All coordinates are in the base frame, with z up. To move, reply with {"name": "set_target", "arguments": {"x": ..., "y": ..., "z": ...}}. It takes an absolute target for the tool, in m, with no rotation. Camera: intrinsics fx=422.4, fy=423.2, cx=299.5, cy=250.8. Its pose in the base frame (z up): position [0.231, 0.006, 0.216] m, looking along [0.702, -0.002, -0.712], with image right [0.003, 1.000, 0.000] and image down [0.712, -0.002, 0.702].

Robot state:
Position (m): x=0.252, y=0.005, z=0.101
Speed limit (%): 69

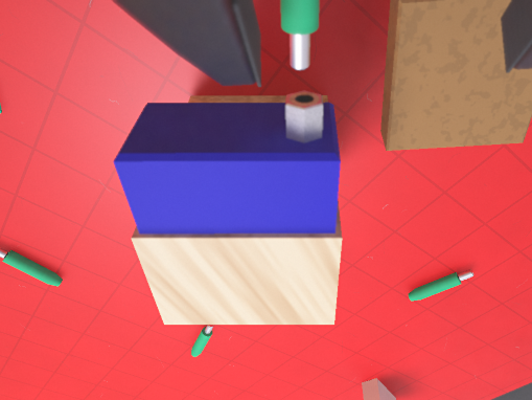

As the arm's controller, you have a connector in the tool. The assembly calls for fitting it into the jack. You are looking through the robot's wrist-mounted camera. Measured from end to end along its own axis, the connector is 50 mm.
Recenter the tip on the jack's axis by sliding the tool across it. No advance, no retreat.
{"name": "set_target", "arguments": {"x": 0.252, "y": 0.006, "z": 0.100}}
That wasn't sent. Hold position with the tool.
{"name": "set_target", "arguments": {"x": 0.252, "y": 0.005, "z": 0.101}}
